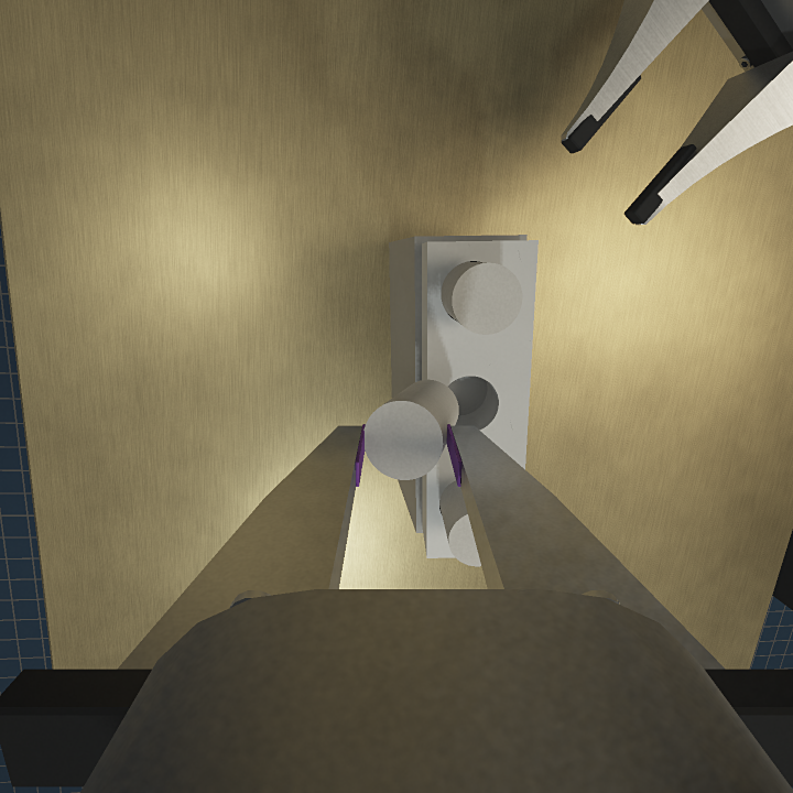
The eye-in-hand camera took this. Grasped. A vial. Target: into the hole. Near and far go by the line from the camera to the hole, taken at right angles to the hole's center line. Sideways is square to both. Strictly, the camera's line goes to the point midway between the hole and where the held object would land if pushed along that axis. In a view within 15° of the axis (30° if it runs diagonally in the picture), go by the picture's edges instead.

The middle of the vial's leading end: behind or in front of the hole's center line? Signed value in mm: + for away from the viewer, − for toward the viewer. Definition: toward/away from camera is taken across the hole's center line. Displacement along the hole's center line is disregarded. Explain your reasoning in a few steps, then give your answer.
Tip at (428, 409), hole at (469, 404)
Gap along the axis ≈ 10.2 mm
Pushed straight in, it lands at (426, 401)
Its miss has a component of 20.3 px toward the viewer
Scale that way ≈ 2.41 px/mm
Offset = 20.3 / 2.41 = 8.4 mm
Final answer: -8.4

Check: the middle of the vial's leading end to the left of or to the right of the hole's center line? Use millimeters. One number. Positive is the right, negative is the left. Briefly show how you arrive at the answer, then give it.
Tip at (428, 409), hole at (469, 404)
Gap along the axis ≈ 10.2 mm
Pushed straight in, it lands at (426, 401)
Its miss has a component of 38.0 px to the left
Scale that way ≈ 2.54 px/mm
Offset = 38.0 / 2.54 = 15.0 mm
Final answer: -15.0

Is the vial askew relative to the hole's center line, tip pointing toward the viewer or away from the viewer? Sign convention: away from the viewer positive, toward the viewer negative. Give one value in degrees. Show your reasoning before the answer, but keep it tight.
Tip at (428, 409)
50 mm back along its center line: (402, 440)
If it were straight, that would be at (444, 461)
The difference has a component of 33.9 px toward the viewer
At about 3.36 px/mm, that's 33.9 / 3.36 = 10.1 mm
Its tail end leans asin(10.1 / 50) = 12° that way, so its tip points away from the viewer
Final answer: 12

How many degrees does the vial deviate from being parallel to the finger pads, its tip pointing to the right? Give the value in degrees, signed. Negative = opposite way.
12
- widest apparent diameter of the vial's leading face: 54 px
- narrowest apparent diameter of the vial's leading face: 52 px
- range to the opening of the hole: 20.1 cm
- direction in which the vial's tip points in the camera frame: [0.21, -0.15, 0.97]
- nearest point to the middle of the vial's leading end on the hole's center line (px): (474, 412)
